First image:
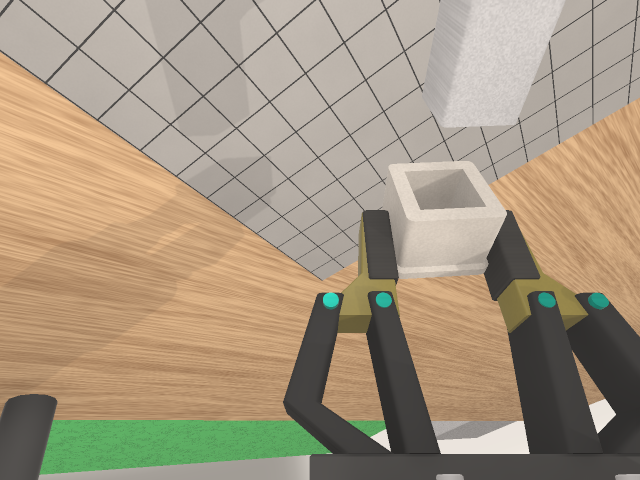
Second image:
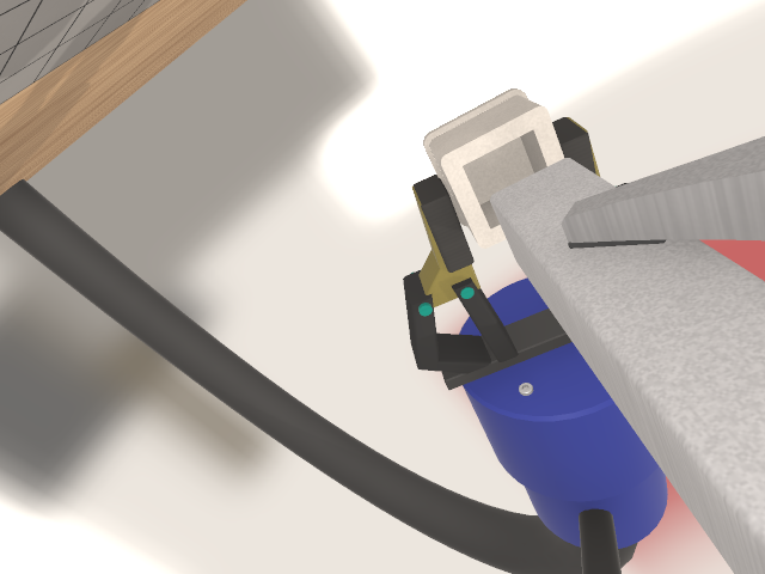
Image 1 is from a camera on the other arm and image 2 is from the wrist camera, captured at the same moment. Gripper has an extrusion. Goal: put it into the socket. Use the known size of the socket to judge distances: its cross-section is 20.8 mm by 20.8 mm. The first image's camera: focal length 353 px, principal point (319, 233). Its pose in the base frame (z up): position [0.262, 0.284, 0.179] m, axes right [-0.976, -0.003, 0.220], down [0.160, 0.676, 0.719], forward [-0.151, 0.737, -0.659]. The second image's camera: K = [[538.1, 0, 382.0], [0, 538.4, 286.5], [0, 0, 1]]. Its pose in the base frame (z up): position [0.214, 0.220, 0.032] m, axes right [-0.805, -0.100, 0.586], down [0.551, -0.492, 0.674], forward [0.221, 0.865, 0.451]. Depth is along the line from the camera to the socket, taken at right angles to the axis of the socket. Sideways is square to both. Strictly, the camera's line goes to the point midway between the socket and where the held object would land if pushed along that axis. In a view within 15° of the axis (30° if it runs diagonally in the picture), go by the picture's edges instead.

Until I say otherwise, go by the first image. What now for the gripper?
It's lined up and straight, so slide it straight in.

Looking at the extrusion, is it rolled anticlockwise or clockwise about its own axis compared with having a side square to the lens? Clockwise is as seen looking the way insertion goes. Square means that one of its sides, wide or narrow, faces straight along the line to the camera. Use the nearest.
anticlockwise
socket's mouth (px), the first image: (443, 188)
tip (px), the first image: (465, 109)
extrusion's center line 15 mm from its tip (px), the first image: (482, 50)
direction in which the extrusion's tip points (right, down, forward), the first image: [0.01, 0.72, 0.70]
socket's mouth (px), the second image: (511, 181)
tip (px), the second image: (543, 213)
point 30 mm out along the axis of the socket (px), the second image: (547, 217)
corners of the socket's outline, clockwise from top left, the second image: (462, 166), (533, 129), (558, 196), (490, 229)
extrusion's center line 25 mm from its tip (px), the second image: (586, 256)
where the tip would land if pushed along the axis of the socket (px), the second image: (511, 181)
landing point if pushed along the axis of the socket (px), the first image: (443, 188)

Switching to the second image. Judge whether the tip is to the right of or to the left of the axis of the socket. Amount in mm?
0.0 mm

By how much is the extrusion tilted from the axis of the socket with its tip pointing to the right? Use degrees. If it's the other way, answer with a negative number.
0
